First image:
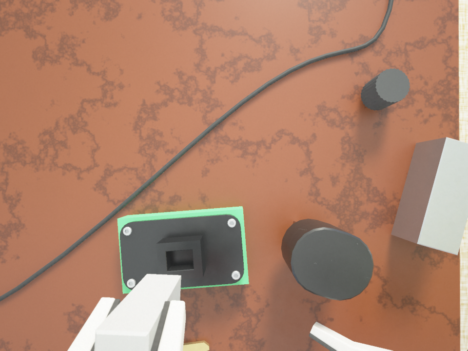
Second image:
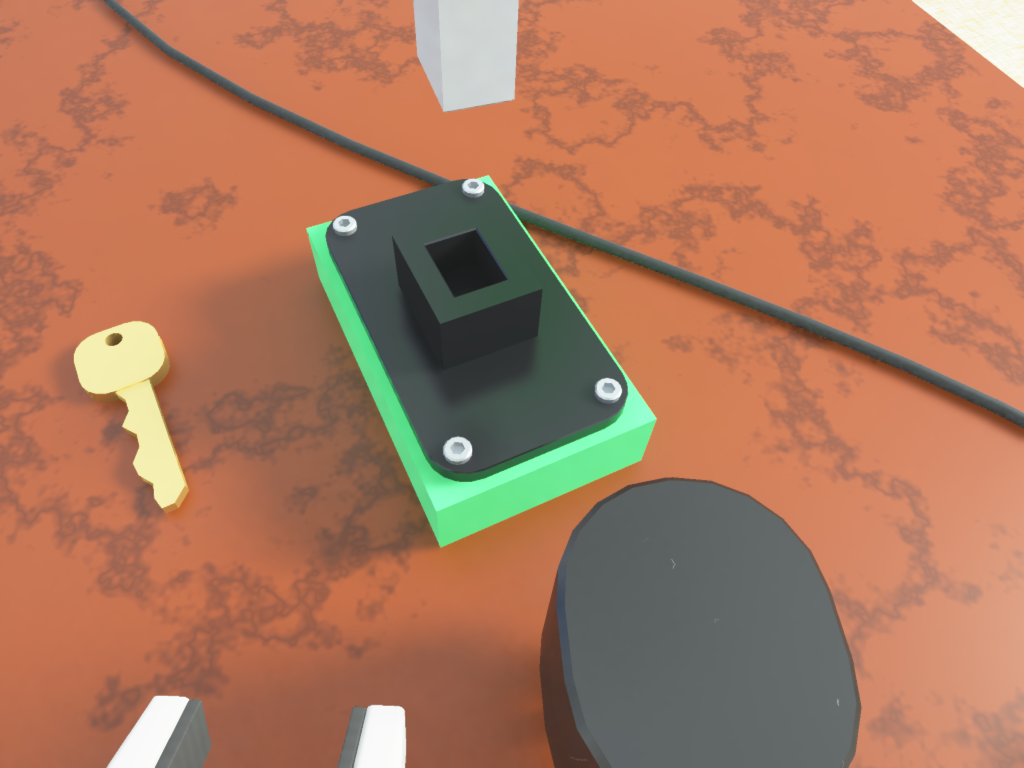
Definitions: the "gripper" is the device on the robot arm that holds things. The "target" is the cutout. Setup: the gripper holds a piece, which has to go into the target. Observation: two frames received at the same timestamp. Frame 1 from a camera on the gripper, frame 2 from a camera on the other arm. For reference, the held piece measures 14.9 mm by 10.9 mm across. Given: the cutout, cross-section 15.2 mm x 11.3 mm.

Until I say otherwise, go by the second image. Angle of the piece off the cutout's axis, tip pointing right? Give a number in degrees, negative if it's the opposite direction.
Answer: 0

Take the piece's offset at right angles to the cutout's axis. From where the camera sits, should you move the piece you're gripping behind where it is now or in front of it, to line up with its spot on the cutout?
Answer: Behind

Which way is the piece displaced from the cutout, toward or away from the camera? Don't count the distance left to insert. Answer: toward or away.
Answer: toward

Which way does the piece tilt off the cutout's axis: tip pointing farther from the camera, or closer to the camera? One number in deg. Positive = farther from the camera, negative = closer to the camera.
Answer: 0

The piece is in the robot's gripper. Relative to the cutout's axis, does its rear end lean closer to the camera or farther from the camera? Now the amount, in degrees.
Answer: 0 deg

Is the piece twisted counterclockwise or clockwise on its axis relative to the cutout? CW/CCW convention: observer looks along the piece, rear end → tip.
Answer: clockwise

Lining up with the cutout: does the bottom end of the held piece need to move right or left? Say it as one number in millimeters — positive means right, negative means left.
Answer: -0.5
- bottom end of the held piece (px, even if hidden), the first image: [163, 286]
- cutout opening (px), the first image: [179, 260]
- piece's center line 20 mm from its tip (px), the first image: [150, 307]
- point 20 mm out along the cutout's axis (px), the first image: [171, 271]
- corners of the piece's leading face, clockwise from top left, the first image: [149, 275], [179, 276], [178, 298], [148, 296]
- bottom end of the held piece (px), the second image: [464, 81]
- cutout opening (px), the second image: [465, 261]
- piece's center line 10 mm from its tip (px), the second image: [463, 17]
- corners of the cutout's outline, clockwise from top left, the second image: [424, 244], [475, 228], [507, 278], [454, 296]
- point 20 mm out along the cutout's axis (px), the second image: [463, 181]
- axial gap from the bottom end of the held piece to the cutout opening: 40.2 mm
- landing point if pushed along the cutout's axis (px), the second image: [468, 264]
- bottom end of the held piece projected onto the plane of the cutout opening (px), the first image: [181, 260]
